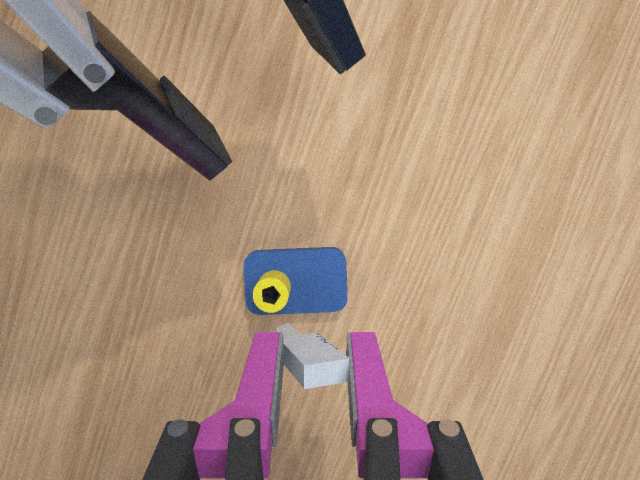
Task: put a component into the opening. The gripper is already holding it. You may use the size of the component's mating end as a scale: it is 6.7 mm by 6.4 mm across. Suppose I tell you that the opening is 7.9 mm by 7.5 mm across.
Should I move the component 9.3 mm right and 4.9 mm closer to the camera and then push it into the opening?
Not yet. That move goes the wrong way. Swing the component's rear end 20 degrees left and 8 degrees farther from the camera, pivoting on its tip. Turn it 2 degrees counterclockwise, as seen from its rear end. Shift the component 9.3 mm left and 4.9 mm closer to the camera. Then push it straight in.
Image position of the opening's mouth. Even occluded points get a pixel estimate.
(270, 295)
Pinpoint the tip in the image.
(284, 332)
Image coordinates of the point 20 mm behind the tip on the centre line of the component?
(303, 350)
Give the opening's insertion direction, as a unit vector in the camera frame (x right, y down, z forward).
[0.00, -0.12, 0.99]
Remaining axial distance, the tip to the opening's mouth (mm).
Hard to tell from nearly end-on: about 11 to 31 mm. A look from the side would help.
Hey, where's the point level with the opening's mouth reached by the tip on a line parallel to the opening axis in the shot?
(289, 314)
